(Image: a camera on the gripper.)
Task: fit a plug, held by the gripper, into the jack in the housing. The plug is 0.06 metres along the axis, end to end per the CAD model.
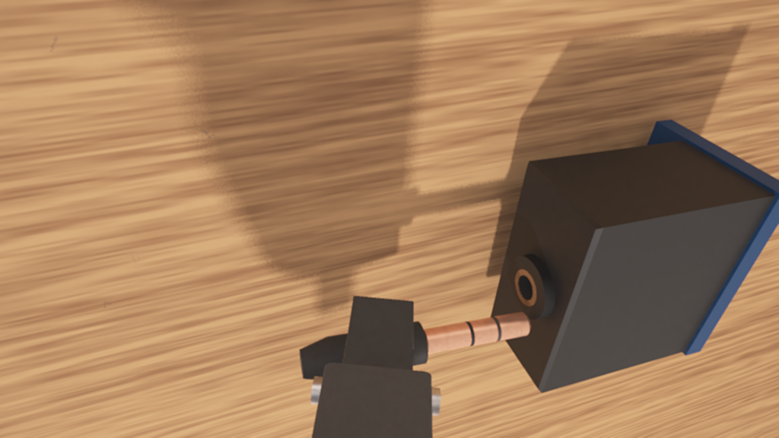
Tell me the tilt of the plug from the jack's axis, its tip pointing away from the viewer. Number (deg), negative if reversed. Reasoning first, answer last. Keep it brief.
Tip at (526, 323)
50 mm back along its center line: (343, 356)
If it were straight, that would be at (347, 366)
The difference has a component of 1.6 px away from the viewer
At about 0.72 px/mm, that's 1.6 / 0.72 = 2.2 mm
Its tail end leans asin(2.2 / 50) = 3° that way, so its tip points toward the viewer
Final answer: -3
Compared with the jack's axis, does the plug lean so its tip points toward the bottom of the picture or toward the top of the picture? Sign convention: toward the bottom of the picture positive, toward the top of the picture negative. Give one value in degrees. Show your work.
Tip at (526, 323)
50 mm back along its center line: (343, 356)
If it were straight, that would be at (347, 366)
The difference has a component of 10.5 px toward the top of the picture
At about 4.24 px/mm, that's 10.5 / 4.24 = 2.5 mm
Its tail end leans asin(2.5 / 50) = 3° that way, so its tip points toward the bottom of the picture
Final answer: 3
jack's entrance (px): (525, 287)
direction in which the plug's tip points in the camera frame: [0.96, -0.11, 0.25]
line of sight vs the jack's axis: 60°
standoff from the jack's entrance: 1.3 mm
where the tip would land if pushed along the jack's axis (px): (530, 322)
